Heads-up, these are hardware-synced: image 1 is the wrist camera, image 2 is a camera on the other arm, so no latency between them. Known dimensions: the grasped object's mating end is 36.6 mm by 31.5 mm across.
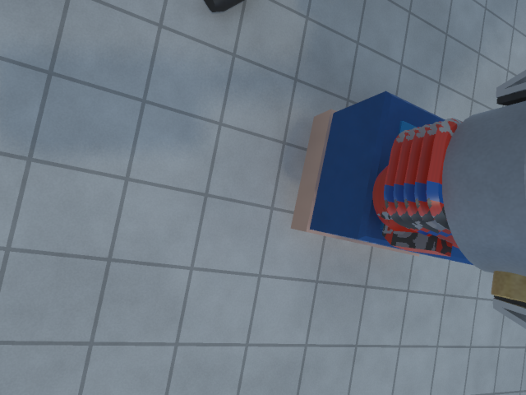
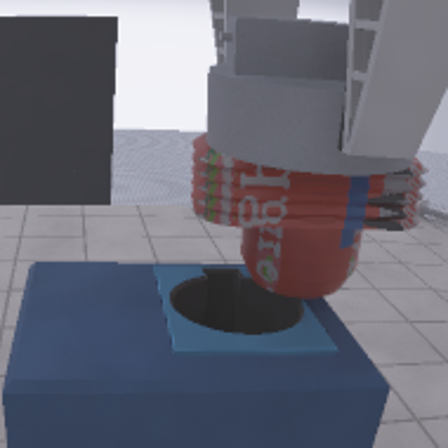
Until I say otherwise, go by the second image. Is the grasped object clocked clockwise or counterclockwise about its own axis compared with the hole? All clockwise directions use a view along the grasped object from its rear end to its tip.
clockwise
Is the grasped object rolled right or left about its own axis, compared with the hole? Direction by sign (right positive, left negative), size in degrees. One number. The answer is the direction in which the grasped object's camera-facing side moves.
-4
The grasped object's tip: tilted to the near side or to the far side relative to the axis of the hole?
far side
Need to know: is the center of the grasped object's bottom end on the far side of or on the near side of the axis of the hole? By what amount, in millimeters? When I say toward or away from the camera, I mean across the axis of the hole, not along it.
15.6 mm to the far side
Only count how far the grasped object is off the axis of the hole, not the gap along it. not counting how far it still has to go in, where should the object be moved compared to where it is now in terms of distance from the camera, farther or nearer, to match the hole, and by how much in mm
nearer, 15.6 mm
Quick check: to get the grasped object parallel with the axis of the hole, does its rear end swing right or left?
right
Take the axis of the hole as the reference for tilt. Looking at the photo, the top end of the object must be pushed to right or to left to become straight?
right
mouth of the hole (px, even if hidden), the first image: (423, 184)
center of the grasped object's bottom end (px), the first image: (395, 196)
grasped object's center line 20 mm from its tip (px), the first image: (442, 194)
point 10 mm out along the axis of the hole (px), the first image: (444, 183)
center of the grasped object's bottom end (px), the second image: (296, 275)
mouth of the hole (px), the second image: (237, 301)
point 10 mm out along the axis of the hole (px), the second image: (241, 264)
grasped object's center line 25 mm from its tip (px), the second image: (306, 187)
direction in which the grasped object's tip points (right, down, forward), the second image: [-0.01, 0.85, 0.53]
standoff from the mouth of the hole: 3.3 mm
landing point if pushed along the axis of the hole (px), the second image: (294, 286)
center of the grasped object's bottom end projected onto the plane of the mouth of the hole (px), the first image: (389, 196)
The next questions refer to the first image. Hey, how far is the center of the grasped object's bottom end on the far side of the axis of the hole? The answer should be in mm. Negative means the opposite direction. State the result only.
-20.6
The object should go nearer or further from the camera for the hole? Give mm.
Further, 20.6 mm.
